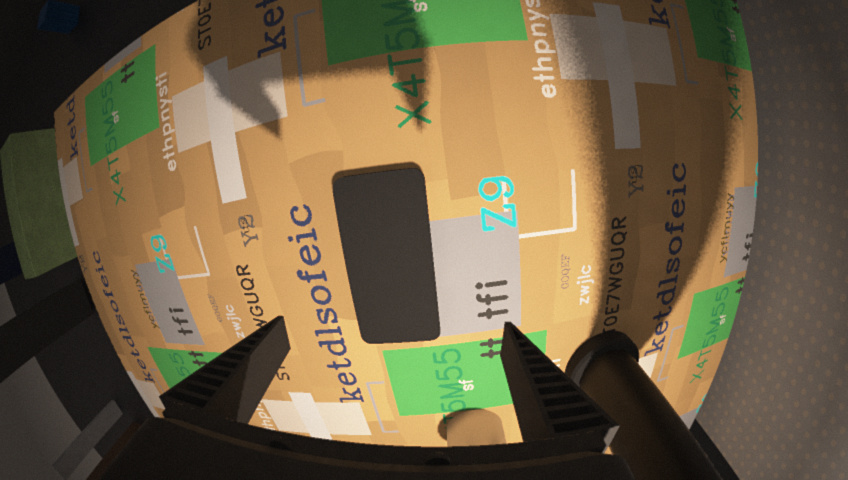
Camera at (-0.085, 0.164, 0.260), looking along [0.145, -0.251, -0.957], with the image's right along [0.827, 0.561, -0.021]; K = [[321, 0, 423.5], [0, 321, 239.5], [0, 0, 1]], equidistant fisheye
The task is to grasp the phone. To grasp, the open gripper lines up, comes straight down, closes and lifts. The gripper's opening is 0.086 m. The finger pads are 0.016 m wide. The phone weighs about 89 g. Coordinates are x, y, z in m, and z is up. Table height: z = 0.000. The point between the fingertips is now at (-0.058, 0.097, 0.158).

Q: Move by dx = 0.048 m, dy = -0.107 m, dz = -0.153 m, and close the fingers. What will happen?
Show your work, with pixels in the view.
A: Open fingertips: (350, 345) and (437, 348)
Their height above the table: 0.005 m
Way in: clear.
The fingers overlap it by 0.005 m from their tips.
They only catch its edge, so the first finger pushes it aside.
Answer: A finger catches its edge, and pushes it aside.

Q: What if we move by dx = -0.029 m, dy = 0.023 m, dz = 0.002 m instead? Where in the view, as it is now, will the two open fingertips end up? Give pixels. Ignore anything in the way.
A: (246, 251) and (482, 254)

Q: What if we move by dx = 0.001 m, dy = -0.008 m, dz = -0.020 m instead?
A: (299, 322) and (484, 327)
